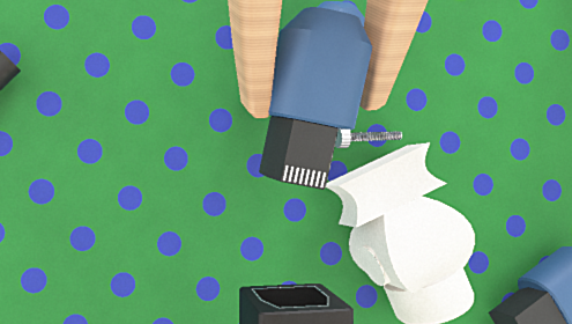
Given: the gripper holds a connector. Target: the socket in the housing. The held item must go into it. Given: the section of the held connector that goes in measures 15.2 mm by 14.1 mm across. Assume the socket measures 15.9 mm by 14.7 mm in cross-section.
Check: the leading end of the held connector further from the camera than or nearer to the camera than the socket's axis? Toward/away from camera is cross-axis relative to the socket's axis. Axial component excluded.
further
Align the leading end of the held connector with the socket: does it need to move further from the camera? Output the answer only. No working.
no
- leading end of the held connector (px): (294, 181)
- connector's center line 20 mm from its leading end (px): (311, 101)
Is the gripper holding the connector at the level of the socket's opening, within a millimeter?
no
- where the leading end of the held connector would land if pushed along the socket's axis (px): (293, 288)
